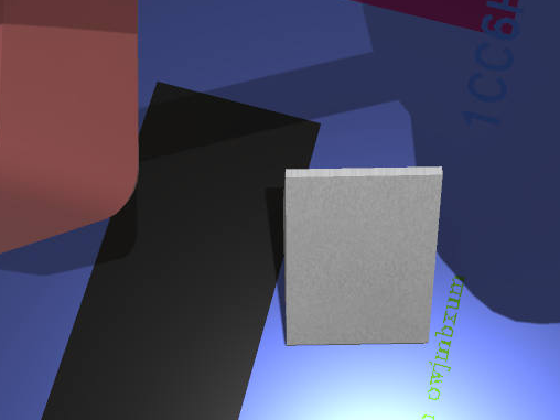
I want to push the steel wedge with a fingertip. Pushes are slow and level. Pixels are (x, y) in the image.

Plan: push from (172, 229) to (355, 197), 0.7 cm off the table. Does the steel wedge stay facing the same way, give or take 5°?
No.
